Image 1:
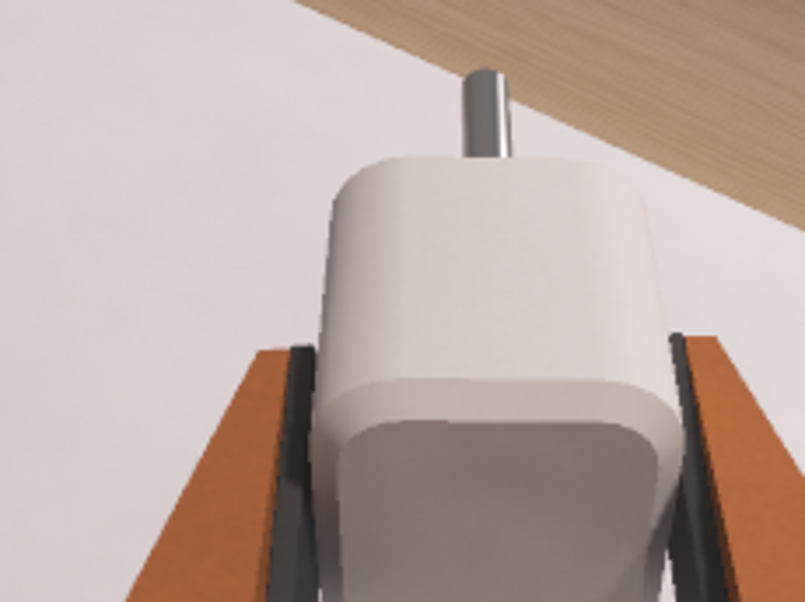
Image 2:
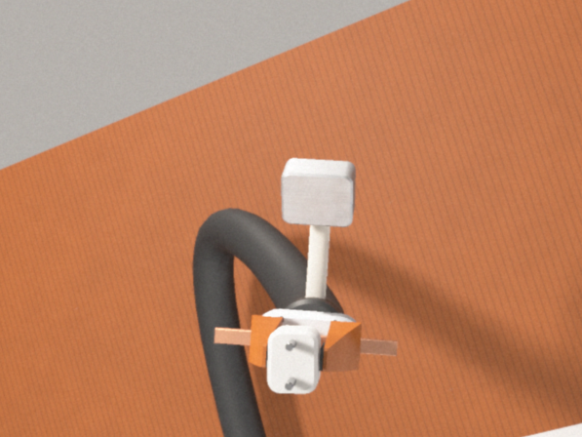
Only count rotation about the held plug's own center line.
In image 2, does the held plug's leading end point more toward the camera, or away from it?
Toward

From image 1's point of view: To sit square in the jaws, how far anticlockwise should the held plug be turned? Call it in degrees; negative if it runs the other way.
+3
